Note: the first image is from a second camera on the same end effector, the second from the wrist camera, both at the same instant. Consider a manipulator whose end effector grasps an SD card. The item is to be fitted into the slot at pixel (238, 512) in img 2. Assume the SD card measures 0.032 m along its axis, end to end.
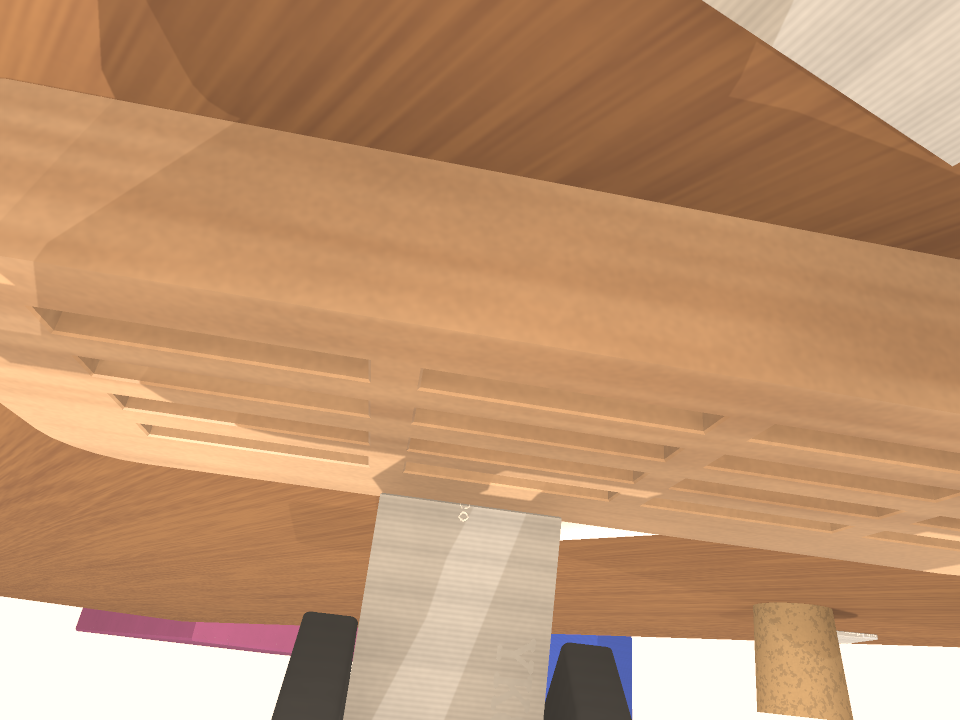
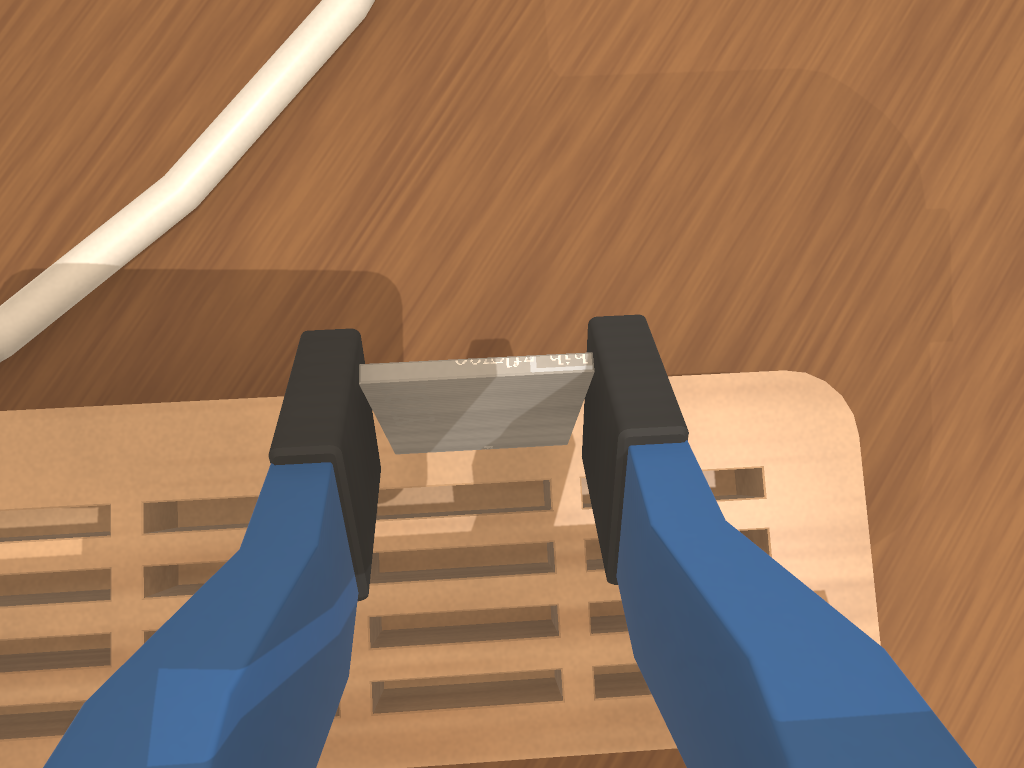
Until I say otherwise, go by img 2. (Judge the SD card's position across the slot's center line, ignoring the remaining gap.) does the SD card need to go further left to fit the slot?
yes
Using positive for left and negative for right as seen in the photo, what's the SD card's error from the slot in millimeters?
-33.8 mm
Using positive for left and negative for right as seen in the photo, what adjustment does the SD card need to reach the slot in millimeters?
+33.8 mm
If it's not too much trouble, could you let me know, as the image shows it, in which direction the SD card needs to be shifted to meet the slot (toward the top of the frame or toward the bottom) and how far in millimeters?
Toward the bottom of the frame, 9.7 mm
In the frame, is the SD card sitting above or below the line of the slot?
Above
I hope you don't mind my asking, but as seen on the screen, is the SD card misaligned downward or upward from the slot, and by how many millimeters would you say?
Upward, 9.7 mm
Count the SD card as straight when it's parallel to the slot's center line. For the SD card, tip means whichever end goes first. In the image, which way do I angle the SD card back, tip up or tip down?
Tip up
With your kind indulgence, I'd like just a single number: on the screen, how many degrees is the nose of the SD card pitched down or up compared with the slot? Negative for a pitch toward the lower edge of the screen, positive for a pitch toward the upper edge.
-12°
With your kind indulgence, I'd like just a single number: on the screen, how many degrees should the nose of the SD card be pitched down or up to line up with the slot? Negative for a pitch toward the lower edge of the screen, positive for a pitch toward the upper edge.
+12°
